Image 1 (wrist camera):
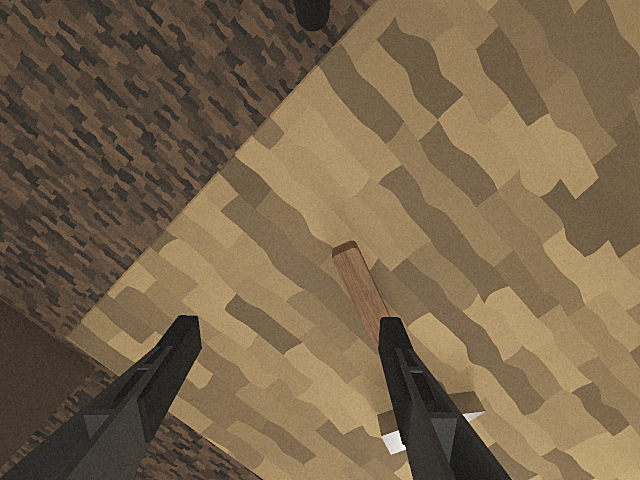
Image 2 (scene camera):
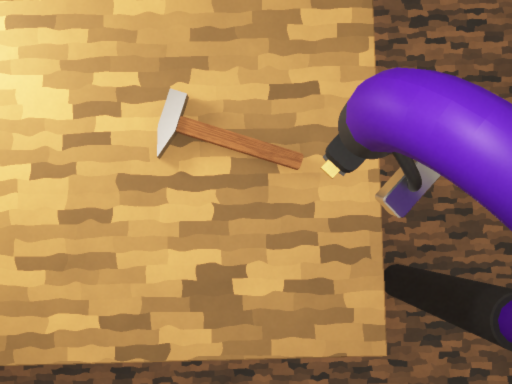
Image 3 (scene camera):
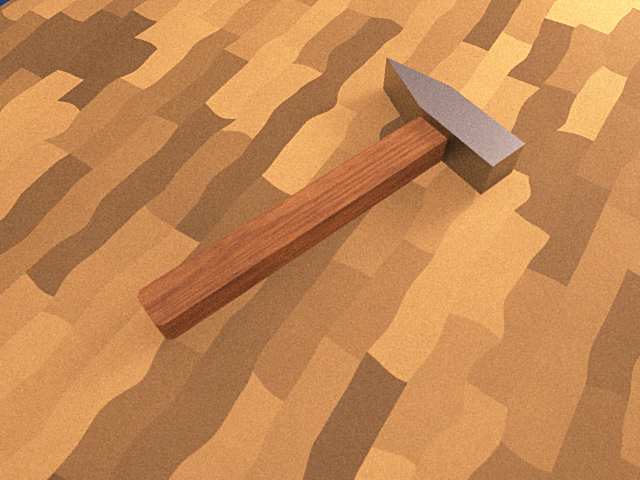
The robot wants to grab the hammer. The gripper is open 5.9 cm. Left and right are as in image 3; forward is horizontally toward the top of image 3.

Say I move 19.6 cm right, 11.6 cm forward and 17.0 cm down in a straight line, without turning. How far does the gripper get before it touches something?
About 27.2 cm
